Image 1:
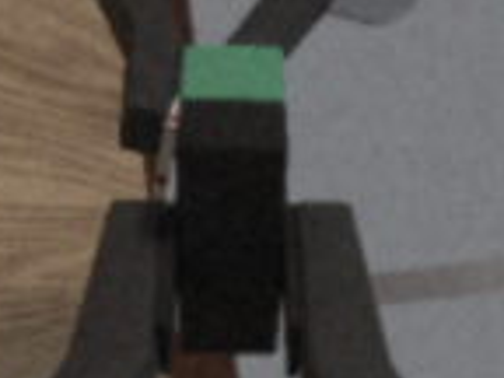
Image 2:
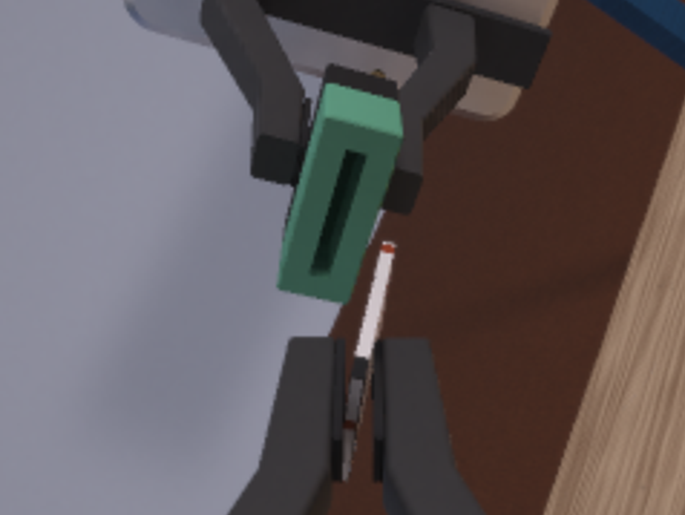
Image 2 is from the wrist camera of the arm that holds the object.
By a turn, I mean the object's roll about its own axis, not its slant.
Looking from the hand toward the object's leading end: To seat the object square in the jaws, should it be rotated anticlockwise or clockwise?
Anticlockwise
